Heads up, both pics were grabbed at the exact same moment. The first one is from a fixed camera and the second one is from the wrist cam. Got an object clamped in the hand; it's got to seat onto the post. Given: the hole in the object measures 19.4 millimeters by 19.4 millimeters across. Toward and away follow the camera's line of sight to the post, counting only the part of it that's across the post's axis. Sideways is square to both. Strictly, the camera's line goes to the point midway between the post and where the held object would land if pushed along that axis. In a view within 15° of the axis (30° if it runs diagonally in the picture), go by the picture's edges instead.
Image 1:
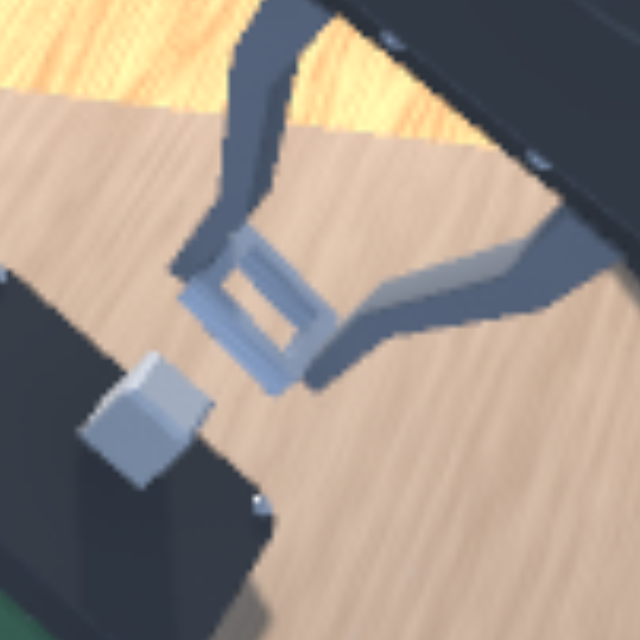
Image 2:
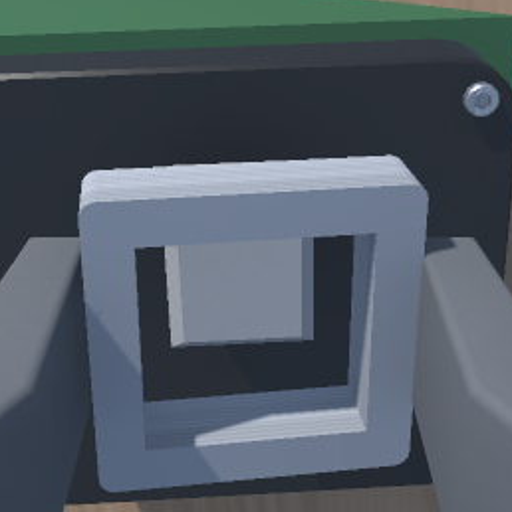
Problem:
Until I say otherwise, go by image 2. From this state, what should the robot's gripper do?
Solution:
Swing the object's back end 4.9° left, pivoting on its leading end. Move the object 0.009 m to the far side. Then guide it straight on.
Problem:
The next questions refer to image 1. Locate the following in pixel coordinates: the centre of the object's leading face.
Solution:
(247, 318)
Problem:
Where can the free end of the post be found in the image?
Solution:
(174, 394)
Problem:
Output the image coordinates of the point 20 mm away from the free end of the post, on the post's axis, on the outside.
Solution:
(235, 337)
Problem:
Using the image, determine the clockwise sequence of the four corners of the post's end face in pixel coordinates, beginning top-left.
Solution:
(160, 354), (211, 399), (188, 434), (137, 388)
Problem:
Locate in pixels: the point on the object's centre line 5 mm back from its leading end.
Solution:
(265, 304)
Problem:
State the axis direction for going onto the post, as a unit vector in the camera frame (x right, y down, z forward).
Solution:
[-0.48, 0.53, 0.70]
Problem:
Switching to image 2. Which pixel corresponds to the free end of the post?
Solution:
(241, 288)
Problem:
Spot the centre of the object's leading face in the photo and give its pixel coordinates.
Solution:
(246, 303)
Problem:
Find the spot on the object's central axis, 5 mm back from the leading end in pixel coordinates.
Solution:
(254, 333)
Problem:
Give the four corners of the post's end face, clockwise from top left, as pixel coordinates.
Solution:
(177, 237), (301, 231), (301, 336), (184, 342)
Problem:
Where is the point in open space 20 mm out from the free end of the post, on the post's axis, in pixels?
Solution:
(250, 397)
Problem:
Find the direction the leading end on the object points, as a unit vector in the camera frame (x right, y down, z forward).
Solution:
[-0.13, -0.36, 0.92]
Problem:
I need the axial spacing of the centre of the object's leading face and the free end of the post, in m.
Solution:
0.019 m
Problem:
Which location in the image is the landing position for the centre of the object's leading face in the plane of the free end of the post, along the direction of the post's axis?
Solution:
(238, 213)
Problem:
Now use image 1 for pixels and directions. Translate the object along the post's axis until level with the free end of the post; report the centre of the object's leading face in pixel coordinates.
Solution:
(190, 371)
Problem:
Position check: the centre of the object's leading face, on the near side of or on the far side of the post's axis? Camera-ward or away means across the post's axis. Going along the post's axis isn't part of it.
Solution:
far side
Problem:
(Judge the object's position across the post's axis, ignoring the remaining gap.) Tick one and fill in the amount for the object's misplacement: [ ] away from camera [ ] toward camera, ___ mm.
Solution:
Away from camera, 9 mm
